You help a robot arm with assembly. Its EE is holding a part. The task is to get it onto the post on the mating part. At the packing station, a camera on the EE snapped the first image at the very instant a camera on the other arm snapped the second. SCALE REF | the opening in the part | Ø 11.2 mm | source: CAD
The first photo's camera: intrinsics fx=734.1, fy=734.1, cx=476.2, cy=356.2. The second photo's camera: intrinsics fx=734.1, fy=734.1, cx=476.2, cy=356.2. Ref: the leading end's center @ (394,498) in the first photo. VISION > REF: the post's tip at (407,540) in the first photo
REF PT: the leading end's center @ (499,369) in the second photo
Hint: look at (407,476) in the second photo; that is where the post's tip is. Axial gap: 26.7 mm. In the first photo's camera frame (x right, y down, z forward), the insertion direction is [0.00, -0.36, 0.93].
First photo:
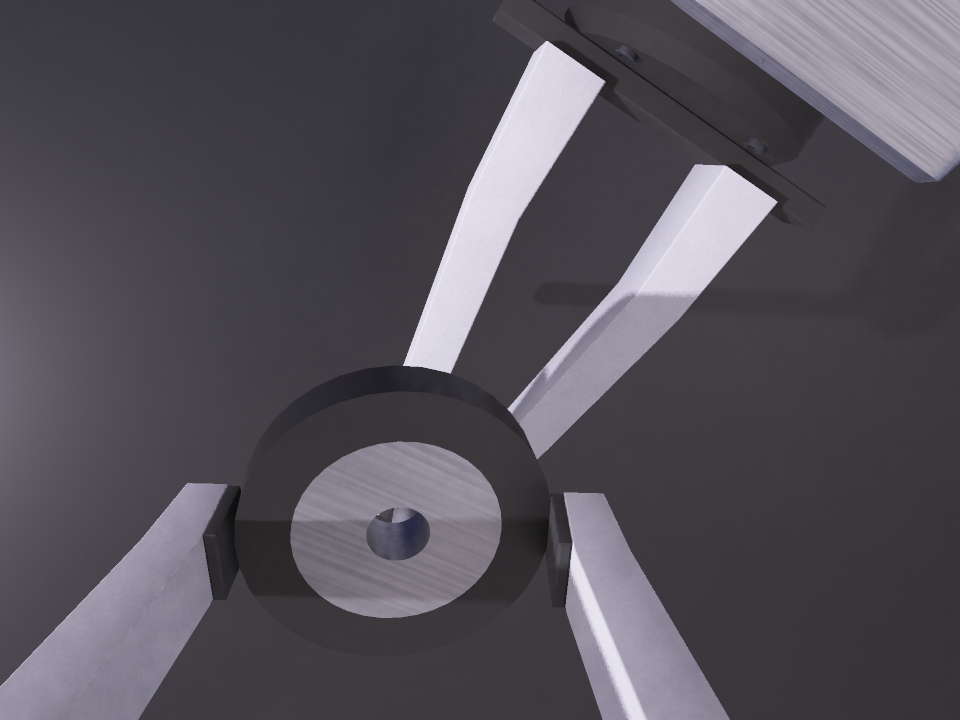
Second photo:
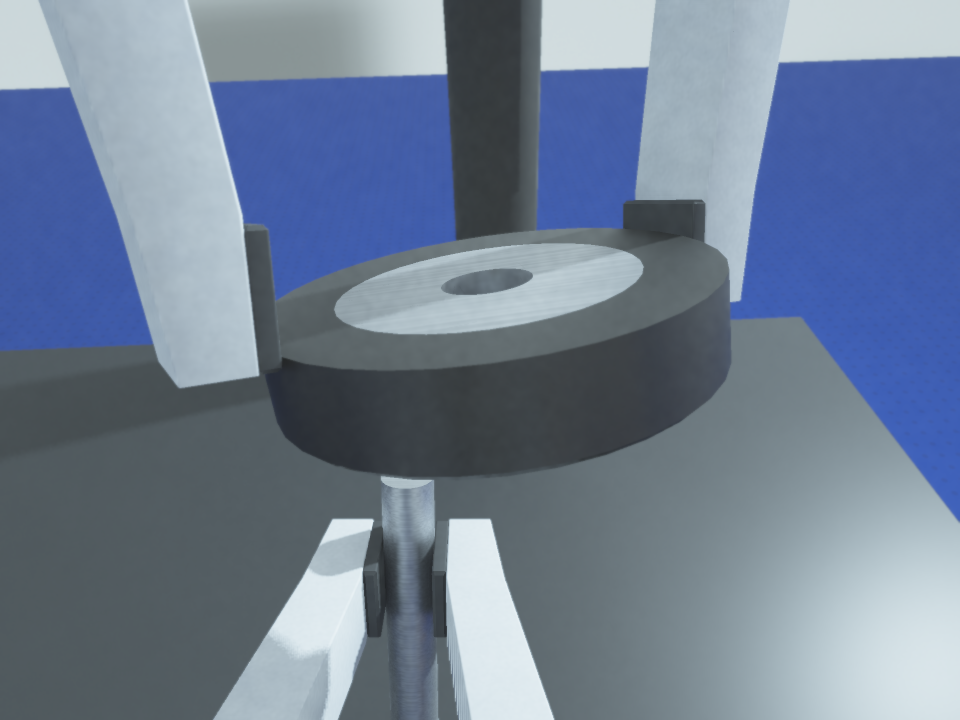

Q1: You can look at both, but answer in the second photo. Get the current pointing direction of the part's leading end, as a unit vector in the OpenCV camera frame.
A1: [0.14, 0.93, 0.35]
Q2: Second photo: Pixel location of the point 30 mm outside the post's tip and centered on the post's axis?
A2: (402,301)
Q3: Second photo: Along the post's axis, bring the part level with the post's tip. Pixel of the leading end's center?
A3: (497,556)
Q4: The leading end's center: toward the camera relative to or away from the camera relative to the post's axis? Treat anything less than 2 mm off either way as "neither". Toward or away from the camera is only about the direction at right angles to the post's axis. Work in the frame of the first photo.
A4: toward
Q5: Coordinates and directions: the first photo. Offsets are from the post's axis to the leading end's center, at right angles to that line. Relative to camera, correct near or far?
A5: Far
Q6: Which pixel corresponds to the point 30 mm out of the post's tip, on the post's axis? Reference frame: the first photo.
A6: (395,630)
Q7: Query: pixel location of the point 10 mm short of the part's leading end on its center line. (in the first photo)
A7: (397,529)
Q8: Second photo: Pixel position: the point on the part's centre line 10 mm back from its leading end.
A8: (488,292)
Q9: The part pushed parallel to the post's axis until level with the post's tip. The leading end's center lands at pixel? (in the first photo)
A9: (406,432)
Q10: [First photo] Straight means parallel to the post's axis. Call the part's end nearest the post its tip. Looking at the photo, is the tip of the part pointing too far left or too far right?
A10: It's pointing too far left.
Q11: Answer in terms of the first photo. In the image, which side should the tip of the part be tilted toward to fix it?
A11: Right
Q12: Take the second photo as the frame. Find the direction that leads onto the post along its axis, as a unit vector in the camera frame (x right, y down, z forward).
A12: [0.00, 0.96, 0.29]
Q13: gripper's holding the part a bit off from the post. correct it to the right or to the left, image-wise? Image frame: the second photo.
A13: to the left
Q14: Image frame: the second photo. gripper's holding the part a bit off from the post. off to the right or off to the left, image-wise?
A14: to the right
